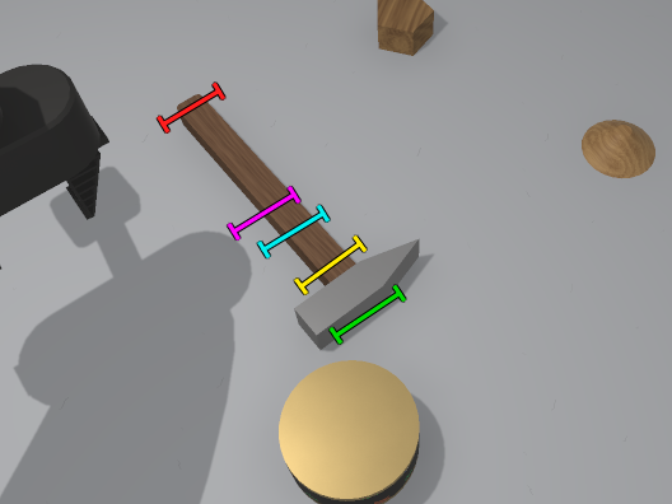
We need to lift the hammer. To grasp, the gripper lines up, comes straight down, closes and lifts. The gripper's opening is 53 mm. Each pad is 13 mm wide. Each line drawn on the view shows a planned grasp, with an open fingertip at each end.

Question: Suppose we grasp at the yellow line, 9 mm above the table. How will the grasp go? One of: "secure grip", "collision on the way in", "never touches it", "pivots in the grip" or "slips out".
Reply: secure grip
